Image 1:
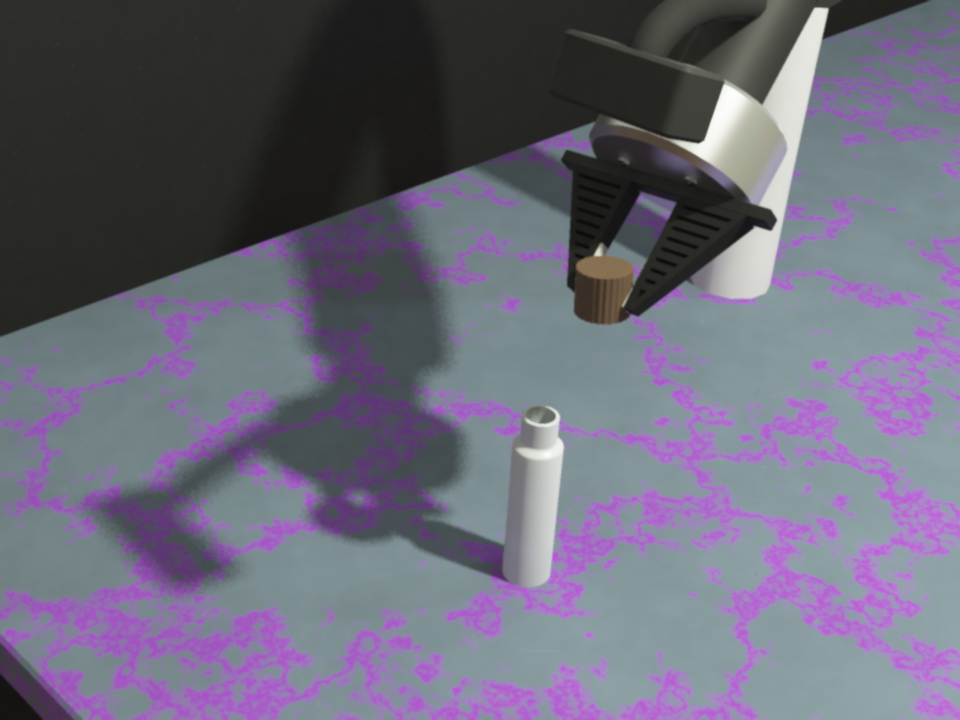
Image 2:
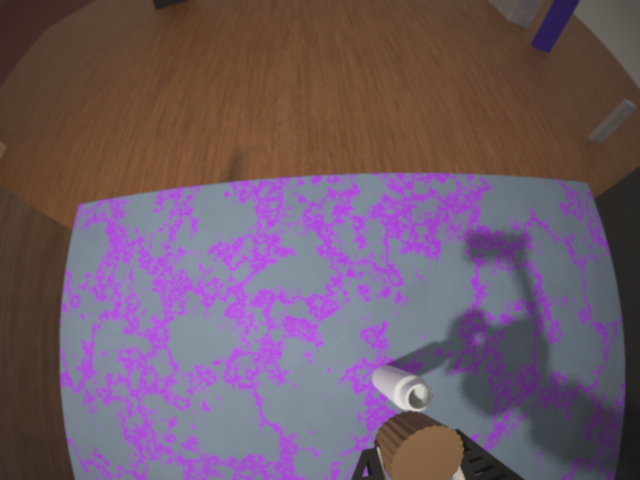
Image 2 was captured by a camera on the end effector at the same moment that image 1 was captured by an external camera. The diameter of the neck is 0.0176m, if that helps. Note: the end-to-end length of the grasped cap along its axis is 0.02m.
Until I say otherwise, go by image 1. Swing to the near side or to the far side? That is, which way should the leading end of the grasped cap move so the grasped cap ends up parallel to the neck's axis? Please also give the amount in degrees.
far side, 3 degrees
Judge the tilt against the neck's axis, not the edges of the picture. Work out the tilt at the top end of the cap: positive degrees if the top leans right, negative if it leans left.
-3°
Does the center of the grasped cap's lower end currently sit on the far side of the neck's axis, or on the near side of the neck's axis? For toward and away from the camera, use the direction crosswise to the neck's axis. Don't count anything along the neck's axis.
near side
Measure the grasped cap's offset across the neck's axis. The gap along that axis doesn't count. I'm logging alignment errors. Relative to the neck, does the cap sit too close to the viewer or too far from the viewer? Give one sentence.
It sits too close to the viewer.
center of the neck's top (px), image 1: [540, 415]
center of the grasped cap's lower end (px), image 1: [602, 311]
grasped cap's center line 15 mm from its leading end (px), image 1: [604, 279]
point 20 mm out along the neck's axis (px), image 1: [544, 378]
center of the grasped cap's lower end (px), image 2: [405, 440]
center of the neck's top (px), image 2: [419, 397]
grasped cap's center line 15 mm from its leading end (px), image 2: [422, 455]
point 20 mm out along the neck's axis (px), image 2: [431, 404]
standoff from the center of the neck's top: 67.5 mm
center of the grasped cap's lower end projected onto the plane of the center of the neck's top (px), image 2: [373, 402]
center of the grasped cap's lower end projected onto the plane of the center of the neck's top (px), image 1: [586, 442]
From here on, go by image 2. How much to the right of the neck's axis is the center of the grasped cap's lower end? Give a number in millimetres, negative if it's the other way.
-28.4
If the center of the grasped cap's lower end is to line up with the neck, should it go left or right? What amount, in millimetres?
right, 28.4 mm
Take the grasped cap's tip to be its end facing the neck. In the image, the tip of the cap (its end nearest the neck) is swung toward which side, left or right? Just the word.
left
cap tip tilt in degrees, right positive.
-4
